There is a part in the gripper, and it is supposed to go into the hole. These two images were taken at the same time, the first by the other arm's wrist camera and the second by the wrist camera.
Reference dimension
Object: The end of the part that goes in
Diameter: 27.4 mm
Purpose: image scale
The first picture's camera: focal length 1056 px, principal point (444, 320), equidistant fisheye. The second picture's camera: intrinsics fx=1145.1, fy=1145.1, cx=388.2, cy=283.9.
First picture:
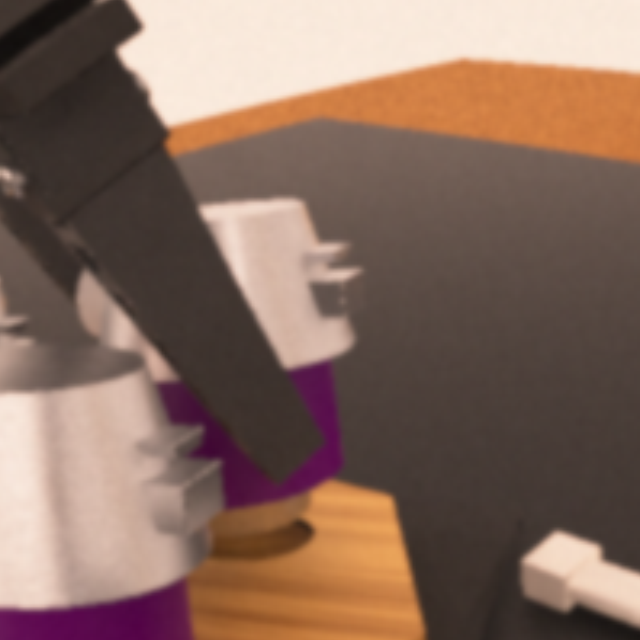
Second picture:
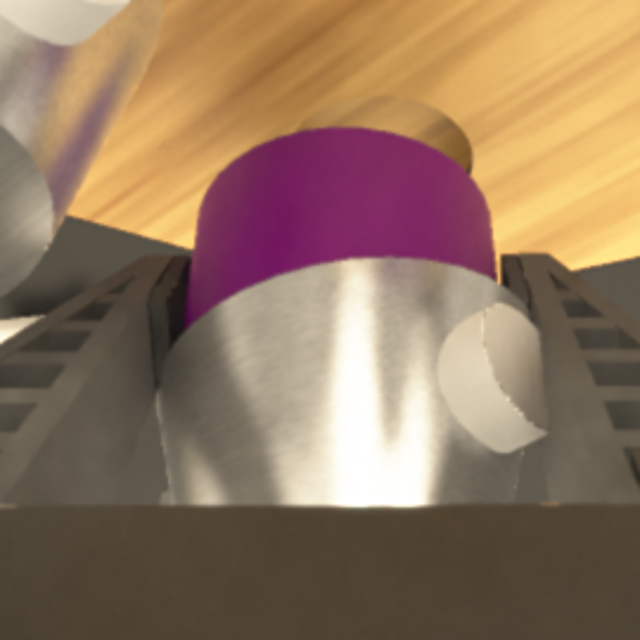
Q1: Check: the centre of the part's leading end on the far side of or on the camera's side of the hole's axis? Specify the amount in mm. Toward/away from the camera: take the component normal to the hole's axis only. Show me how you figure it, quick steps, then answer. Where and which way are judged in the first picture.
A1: The first picture: leading end at (247, 510), hole at (248, 535)
The second picture: leading end at (345, 195), hole at (379, 164)
Let g be the gap along the axis, d the offset away from the first picture's camera, and s the offset to the right in the first picture
s ≈ 0.3 mm
In the first picture it looks 5.0 mm out along the axis: 0.93 g + 0.38 d = 5.0
In the second picture it looks -5.0 mm across the axis (right is positive): 0.94 d - 0.34 s = -5.0
Solving: g = 7.5 mm, d = -5.2 mm
Final answer: camera's side, 5.2 mm
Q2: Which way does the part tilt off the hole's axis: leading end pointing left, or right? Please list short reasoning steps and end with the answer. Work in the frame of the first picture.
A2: Leading end at (247, 510)
50 mm back along its center line: (212, 269)
If it were straight, that would be at (229, 267)
The difference has a component of 17.4 px left
At about 5.16 px/mm, that's 17.4 / 5.16 = 3.4 mm
Its rear end leans asin(3.4 / 50) = 4° that way, so its leading end points right
Final answer: right
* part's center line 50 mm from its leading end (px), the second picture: (342, 495)
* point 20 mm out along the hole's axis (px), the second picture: (378, 268)
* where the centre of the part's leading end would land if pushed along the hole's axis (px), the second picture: (346, 157)
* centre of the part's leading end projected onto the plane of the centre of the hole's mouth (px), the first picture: (250, 544)
